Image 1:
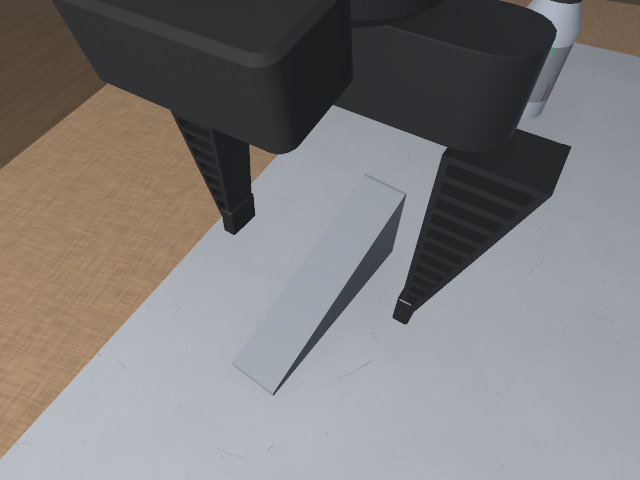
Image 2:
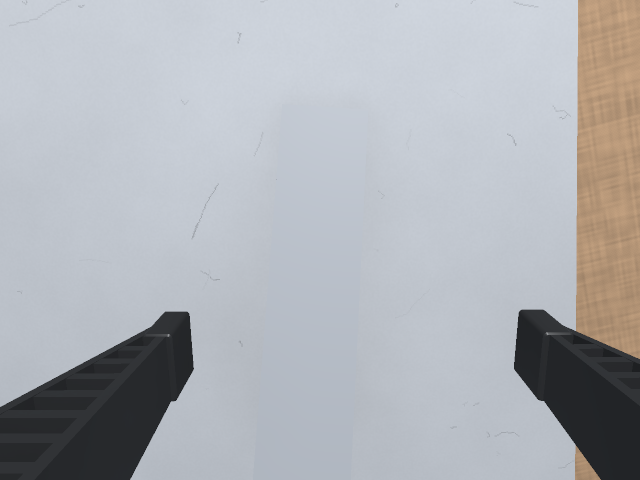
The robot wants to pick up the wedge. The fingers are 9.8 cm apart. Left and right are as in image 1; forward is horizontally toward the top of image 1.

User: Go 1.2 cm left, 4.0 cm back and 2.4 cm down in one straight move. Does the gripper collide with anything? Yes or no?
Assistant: Yes
